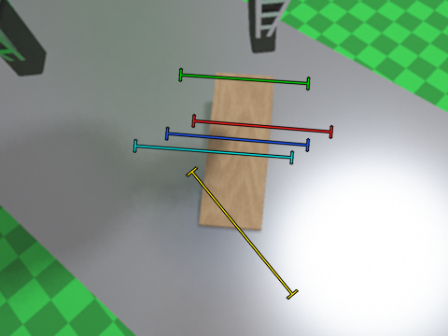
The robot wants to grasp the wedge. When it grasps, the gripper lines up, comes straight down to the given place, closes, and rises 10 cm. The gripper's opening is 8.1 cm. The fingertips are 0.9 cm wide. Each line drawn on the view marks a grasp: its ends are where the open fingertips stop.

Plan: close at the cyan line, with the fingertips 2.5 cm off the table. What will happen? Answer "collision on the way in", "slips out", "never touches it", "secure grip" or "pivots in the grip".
never touches it
